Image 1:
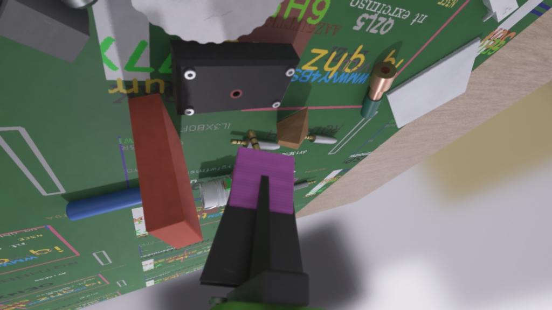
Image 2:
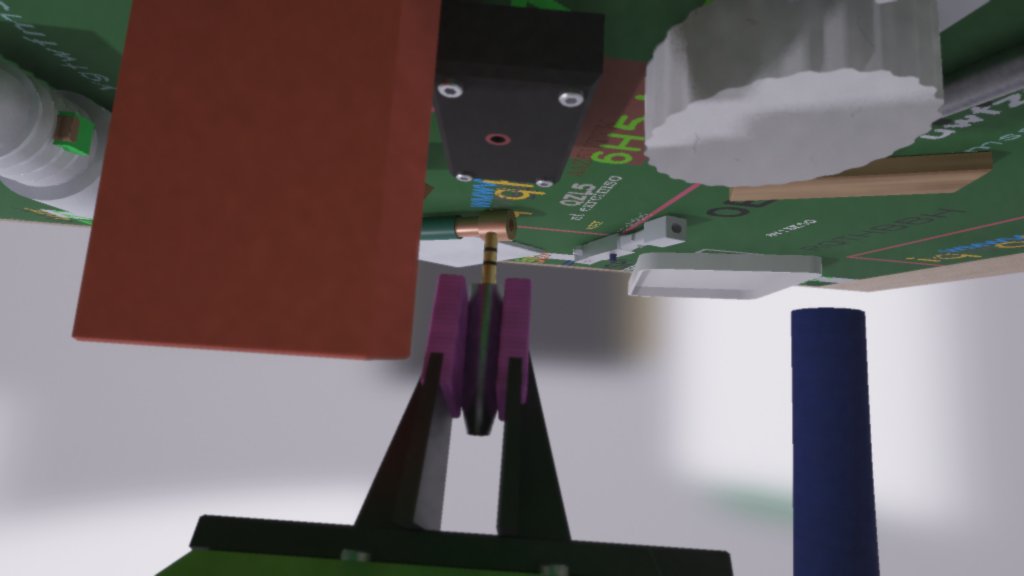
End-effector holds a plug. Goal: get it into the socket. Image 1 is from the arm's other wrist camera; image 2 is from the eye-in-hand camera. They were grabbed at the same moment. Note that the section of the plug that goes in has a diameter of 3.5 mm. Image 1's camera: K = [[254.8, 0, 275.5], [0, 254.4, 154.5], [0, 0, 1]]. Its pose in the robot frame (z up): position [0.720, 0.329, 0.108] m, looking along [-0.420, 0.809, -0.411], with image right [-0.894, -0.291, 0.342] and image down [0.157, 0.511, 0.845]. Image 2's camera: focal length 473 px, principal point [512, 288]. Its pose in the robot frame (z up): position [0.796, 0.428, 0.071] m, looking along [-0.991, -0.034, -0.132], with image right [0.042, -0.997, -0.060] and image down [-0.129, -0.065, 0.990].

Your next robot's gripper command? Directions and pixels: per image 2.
It's lined up and straight, so slide it straight in.
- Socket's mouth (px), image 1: [236, 93]
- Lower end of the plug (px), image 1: [250, 131]
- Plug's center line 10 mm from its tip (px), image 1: [256, 148]
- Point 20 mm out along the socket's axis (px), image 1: [247, 123]
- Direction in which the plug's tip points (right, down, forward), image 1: [-0.34, -0.85, 0.41]
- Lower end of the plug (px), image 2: [491, 232]
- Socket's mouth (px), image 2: [498, 139]
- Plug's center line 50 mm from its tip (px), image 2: [478, 430]
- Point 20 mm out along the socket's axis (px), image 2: [493, 212]
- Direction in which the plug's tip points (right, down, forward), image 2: [0.06, -0.99, 0.13]
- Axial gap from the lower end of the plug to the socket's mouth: 25.6 mm
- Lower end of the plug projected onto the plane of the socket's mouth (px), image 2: [498, 139]
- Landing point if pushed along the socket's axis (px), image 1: [236, 93]
